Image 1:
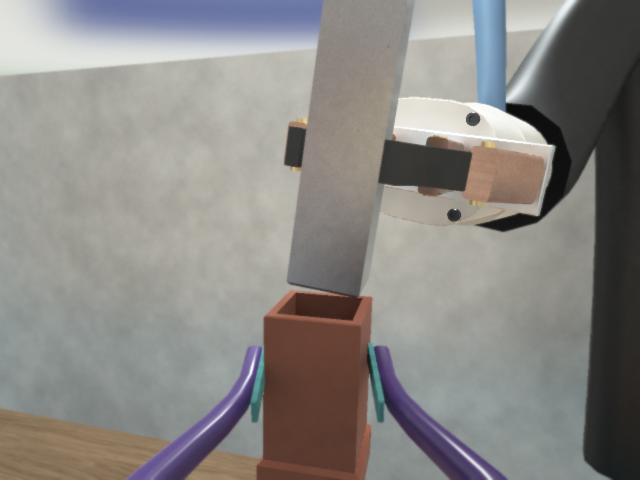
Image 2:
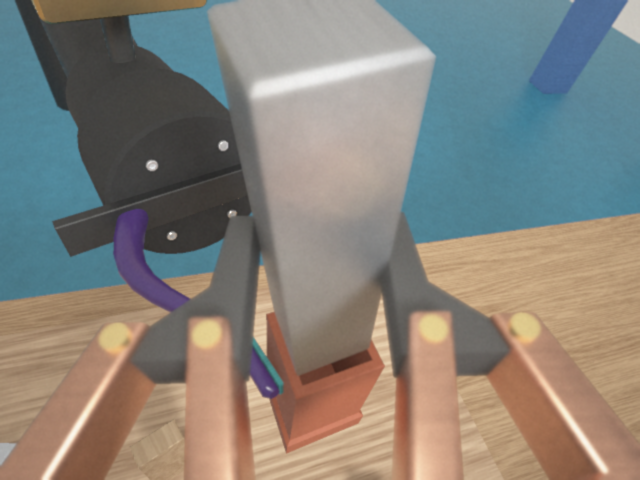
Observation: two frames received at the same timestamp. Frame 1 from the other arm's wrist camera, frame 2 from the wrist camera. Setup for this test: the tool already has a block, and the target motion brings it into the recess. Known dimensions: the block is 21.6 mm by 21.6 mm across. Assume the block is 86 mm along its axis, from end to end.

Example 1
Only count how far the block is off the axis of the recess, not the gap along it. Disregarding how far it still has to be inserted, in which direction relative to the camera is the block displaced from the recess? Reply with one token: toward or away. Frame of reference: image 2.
toward

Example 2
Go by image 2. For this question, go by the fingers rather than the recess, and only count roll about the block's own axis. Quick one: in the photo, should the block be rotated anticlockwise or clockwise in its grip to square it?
It should be rotated clockwise in its grip.

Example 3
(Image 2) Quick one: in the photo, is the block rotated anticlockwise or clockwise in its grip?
It's rotated anticlockwise in its grip.

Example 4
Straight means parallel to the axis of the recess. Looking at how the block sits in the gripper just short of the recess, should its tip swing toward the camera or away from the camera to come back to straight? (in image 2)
Its tip should swing 4° toward the camera.

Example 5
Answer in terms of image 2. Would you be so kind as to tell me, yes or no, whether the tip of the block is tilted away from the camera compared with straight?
Yes

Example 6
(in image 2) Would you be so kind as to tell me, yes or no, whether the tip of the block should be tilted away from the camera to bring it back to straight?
No

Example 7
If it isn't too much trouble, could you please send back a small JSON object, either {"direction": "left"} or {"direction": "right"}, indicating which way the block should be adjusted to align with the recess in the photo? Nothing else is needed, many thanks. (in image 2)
{"direction": "right"}

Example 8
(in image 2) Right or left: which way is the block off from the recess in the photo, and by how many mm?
Left, 1.8 mm

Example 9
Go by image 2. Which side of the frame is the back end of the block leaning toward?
Left

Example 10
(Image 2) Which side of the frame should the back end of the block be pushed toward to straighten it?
Right
